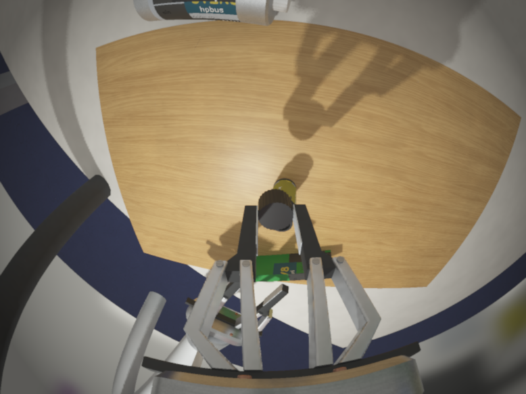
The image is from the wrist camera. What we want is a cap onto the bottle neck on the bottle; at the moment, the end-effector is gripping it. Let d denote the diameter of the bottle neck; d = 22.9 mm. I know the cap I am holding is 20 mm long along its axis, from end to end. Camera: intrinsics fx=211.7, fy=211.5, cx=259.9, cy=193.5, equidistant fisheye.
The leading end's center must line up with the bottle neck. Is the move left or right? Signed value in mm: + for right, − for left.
8.5
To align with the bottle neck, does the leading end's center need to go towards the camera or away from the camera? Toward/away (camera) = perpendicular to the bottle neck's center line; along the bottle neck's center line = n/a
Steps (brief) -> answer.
Leading end at [274, 202], bottle neck at [281, 223]
Gap along the axis ≈ 10.2 mm
Pushed straight on, it lands at [275, 196]
Its miss has a component of 26.8 px towards the camera
Scale that way ≈ 0.84 px/mm
Offset = 26.8 / 0.84 = 31.9 mm
So: away
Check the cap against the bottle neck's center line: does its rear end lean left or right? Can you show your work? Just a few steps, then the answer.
Leading end at [274, 202]
10 mm back along its center line: [275, 209]
If it were straight, that would be at [273, 209]
The difference has a component of 1.8 px right
At about 1.22 px/mm, that's 1.8 / 1.22 = 1.5 mm
Its rear end leans asin(1.5 / 10) = 9° that way, so its leading end points left
So: right
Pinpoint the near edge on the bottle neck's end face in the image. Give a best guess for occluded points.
[282, 215]
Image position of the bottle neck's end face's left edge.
[270, 222]
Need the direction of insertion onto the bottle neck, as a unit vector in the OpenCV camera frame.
[0.15, -0.54, 0.83]
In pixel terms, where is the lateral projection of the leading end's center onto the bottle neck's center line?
[280, 230]
